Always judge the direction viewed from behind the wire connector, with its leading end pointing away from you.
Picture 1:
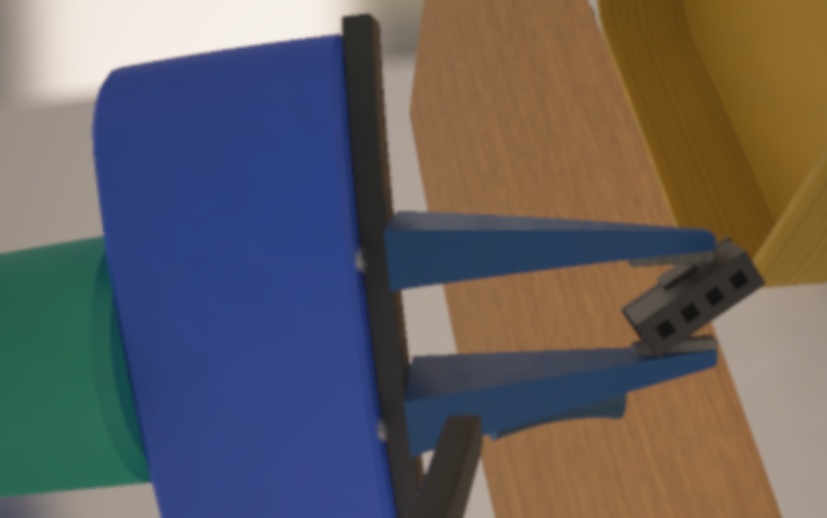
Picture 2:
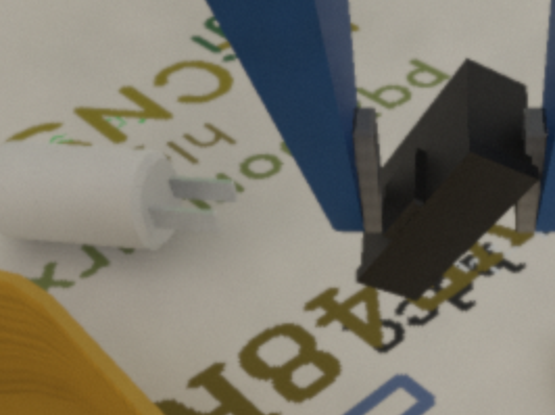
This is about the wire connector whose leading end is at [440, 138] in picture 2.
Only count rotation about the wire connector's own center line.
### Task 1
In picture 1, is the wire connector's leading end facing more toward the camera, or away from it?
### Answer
Toward
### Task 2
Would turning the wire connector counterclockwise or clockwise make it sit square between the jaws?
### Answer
Counterclockwise
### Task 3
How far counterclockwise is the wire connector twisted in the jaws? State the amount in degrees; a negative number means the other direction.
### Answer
-30.3
